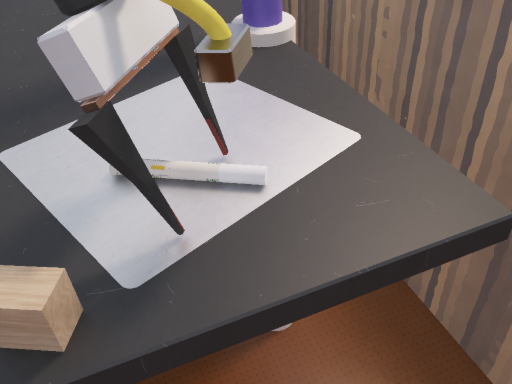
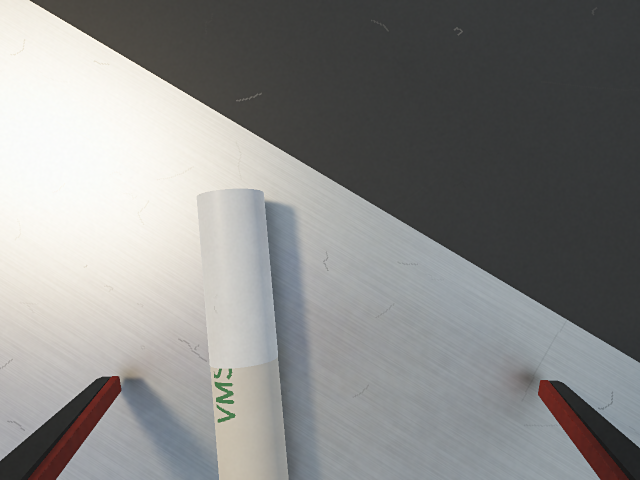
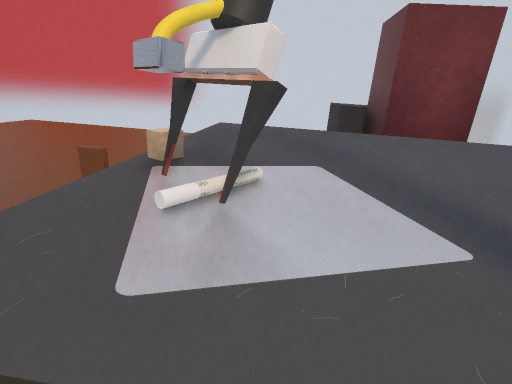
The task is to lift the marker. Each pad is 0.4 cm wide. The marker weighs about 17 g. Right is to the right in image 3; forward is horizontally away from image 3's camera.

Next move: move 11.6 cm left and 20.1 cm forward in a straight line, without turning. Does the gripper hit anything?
Yes.
